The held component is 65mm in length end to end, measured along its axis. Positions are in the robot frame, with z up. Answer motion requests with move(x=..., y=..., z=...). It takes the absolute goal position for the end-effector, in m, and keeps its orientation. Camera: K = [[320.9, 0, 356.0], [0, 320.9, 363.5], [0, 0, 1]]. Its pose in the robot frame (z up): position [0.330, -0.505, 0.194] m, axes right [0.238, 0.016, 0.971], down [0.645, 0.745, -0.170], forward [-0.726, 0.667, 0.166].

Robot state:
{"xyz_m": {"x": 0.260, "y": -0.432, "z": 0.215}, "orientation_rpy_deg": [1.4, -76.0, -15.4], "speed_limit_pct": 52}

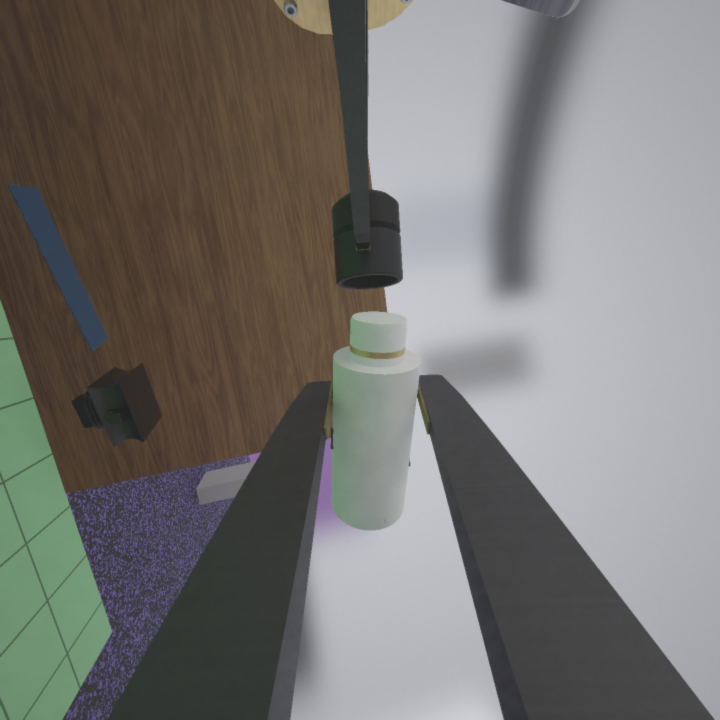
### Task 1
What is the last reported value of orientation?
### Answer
[1.4, -76.0, -15.4]
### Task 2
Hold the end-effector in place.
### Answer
move(x=0.260, y=-0.432, z=0.215)
